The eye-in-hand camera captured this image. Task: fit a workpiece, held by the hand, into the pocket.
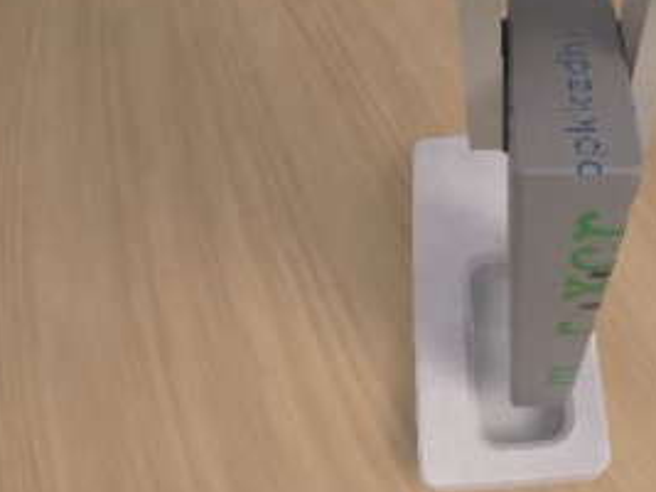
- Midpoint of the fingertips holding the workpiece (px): [556, 122]
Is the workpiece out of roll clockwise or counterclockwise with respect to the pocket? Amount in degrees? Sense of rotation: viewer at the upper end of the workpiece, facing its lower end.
Clockwise, 4°
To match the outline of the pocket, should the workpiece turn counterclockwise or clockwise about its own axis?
Counterclockwise
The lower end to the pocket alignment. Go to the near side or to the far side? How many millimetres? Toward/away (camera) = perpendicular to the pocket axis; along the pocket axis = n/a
Near side, 2 mm
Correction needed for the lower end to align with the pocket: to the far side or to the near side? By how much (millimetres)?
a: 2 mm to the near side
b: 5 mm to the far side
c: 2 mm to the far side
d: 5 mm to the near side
a
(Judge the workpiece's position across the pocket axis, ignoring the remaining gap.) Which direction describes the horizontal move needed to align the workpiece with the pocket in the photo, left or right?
Left
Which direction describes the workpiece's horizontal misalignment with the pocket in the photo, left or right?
Right
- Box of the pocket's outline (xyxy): [467, 255, 569, 444]
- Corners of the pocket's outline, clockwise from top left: [467, 261], [547, 255], [569, 436], [479, 444]
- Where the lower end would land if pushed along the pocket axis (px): [535, 336]
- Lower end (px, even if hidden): [536, 322]
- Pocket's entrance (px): [515, 344]
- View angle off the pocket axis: 20°
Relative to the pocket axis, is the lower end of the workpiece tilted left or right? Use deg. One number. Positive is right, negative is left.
-1
